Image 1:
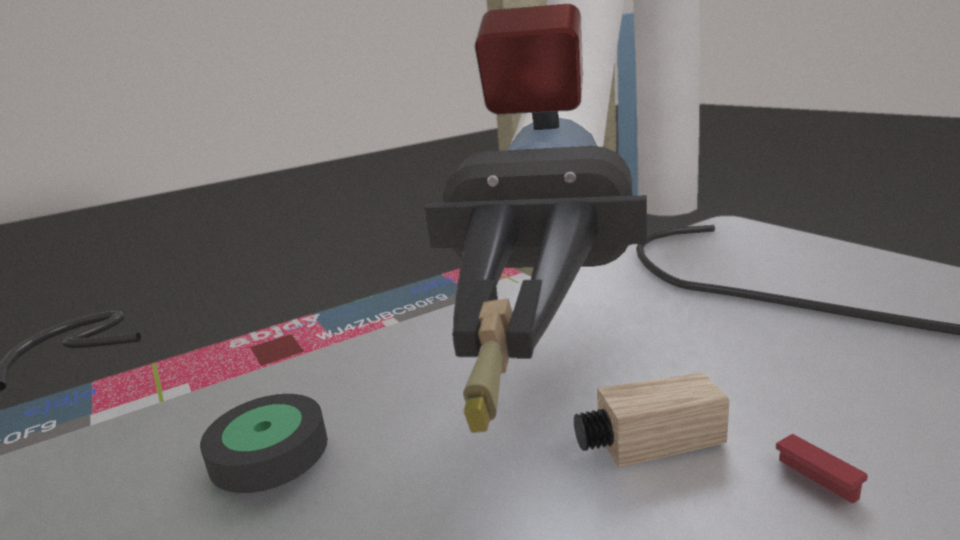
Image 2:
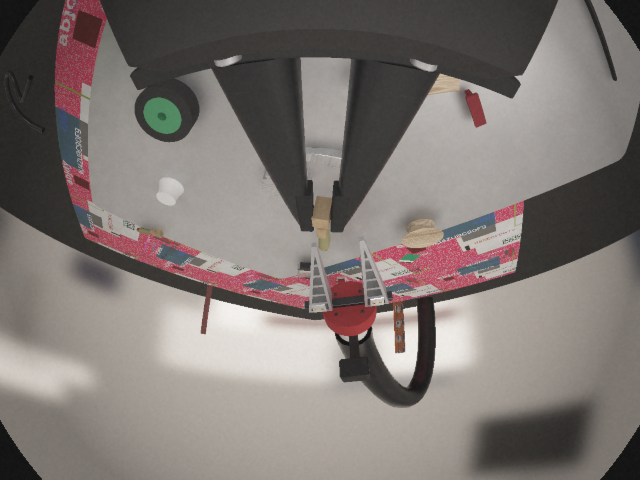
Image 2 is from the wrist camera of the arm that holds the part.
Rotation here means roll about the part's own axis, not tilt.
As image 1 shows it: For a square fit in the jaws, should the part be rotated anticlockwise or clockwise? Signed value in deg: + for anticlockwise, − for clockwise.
-9.5
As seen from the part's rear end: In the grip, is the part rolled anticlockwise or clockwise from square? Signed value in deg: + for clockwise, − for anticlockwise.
9.5
